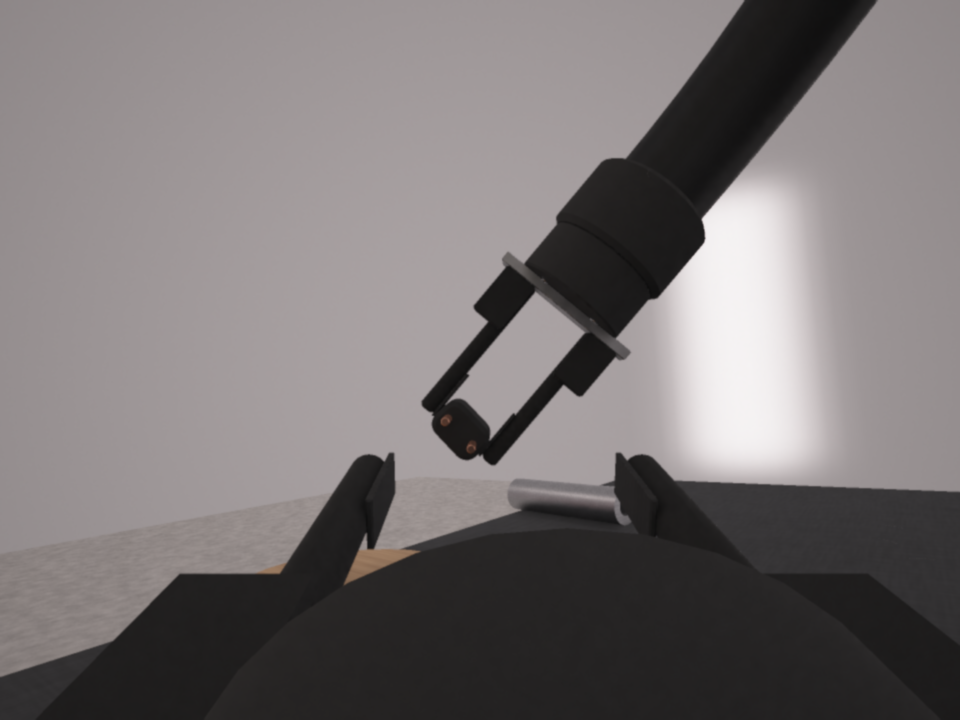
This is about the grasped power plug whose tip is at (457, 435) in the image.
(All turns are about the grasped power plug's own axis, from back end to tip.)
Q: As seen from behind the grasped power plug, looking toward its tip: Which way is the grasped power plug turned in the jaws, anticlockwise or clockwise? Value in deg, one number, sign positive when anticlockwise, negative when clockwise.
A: +6.3
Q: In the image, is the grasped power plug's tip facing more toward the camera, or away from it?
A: toward
